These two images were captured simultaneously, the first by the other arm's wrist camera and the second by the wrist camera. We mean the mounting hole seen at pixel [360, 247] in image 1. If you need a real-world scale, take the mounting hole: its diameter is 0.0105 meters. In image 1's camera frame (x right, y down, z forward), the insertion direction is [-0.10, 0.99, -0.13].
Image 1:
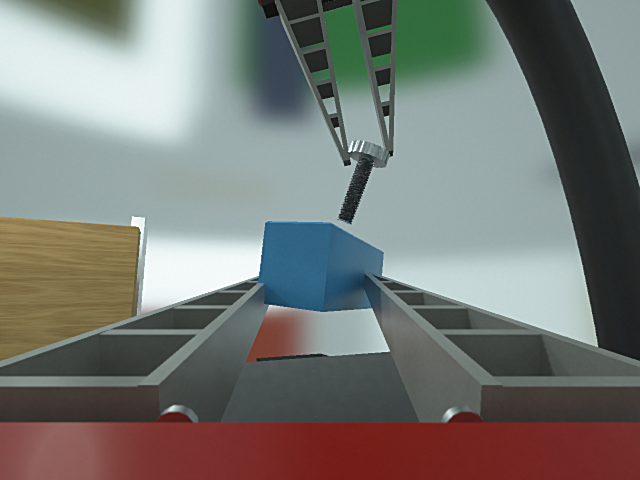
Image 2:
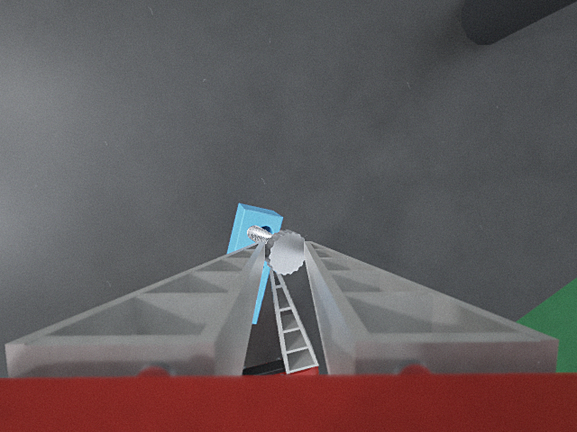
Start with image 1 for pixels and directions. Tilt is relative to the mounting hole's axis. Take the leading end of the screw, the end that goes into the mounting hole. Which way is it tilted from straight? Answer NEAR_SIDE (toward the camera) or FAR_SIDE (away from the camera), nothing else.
FAR_SIDE
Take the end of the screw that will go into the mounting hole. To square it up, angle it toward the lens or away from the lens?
Toward the lens
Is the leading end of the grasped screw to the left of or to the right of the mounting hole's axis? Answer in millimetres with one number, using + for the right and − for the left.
-11
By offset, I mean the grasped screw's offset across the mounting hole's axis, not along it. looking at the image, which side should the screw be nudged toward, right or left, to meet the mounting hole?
right
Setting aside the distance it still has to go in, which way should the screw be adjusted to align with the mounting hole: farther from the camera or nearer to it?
Nearer
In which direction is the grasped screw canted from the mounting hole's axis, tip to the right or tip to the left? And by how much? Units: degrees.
Left, 15 deg
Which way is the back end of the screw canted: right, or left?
It's canted right.
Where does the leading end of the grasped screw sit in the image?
(344, 222)
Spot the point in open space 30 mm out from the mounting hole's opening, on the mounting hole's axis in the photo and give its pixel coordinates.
(365, 195)
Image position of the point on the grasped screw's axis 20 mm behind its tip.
(355, 190)
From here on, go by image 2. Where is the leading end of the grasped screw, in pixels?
(253, 232)
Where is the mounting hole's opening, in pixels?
(265, 233)
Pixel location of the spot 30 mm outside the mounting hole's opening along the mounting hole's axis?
(275, 243)
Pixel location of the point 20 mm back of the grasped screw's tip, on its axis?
(267, 240)
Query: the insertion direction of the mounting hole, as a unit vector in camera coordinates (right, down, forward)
[-0.27, -0.17, 0.95]
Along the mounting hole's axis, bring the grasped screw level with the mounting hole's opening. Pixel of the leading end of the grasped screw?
(250, 227)
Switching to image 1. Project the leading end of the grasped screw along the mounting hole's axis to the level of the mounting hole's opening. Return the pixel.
(342, 246)
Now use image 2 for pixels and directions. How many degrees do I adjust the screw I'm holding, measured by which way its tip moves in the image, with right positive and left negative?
15°
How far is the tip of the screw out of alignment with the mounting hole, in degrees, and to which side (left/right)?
15 degrees, left
